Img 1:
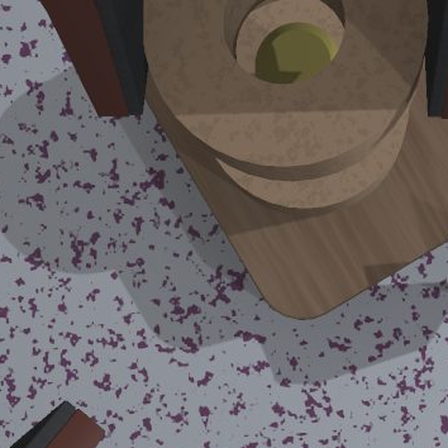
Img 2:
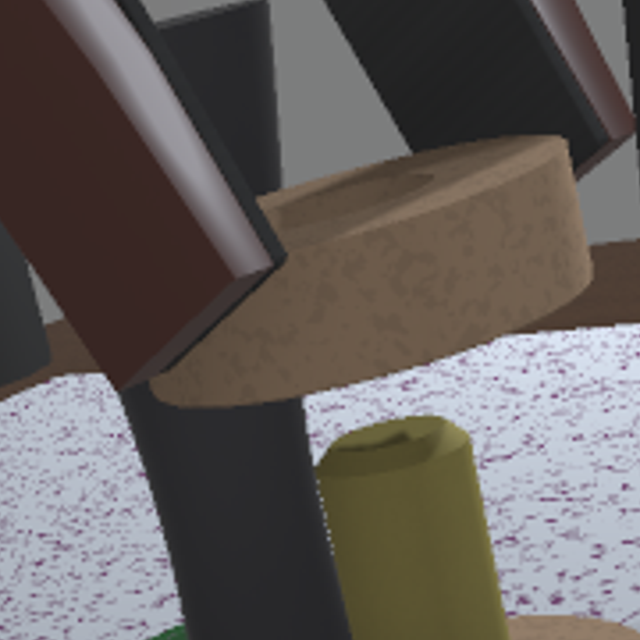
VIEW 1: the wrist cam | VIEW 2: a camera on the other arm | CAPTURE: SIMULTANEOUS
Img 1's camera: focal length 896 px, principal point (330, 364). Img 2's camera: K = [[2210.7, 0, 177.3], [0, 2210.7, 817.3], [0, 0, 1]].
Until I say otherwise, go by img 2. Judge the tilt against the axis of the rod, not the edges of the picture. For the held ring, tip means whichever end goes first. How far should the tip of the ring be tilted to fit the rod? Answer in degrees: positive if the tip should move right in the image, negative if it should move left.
-2°
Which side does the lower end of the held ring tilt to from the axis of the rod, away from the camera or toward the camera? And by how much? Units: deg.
away, 1 degree
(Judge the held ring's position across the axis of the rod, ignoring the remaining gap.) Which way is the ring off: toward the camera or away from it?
Toward the camera, 1.0 mm.
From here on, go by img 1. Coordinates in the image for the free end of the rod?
(297, 63)
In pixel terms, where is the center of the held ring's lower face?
(291, 49)
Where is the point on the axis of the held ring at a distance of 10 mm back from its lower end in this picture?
(285, 29)
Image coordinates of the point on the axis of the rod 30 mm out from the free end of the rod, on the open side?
(287, 1)
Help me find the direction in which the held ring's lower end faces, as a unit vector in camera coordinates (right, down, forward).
[0.05, -0.02, 1.00]
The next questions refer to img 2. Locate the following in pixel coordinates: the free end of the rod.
(387, 433)
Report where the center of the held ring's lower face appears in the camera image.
(369, 332)
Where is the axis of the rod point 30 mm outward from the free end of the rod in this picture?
(323, 130)
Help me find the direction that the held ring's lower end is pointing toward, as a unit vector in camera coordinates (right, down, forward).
[0.27, 0.89, 0.37]
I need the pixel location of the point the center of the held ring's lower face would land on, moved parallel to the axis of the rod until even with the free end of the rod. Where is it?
(391, 434)
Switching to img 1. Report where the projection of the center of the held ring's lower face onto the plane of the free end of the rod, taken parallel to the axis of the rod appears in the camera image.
(295, 68)
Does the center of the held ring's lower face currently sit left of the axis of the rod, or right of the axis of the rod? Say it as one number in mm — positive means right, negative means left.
-0.6
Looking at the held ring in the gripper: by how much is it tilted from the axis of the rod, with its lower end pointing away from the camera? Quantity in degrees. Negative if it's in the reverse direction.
-1
